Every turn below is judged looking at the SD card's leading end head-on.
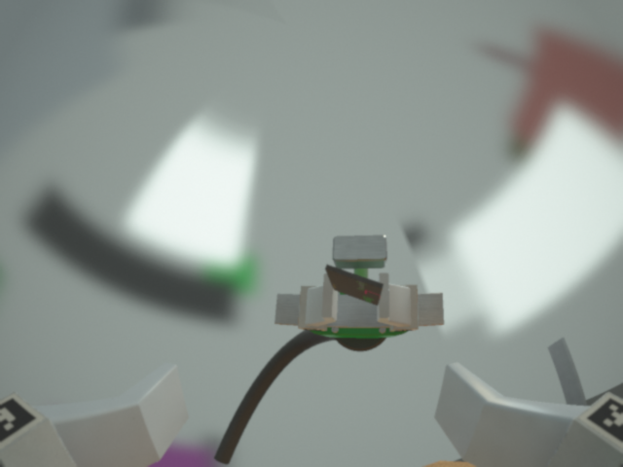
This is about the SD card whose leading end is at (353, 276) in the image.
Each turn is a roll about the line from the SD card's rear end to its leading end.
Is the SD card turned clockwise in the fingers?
yes
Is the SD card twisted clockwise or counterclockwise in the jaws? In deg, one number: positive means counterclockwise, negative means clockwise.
-20
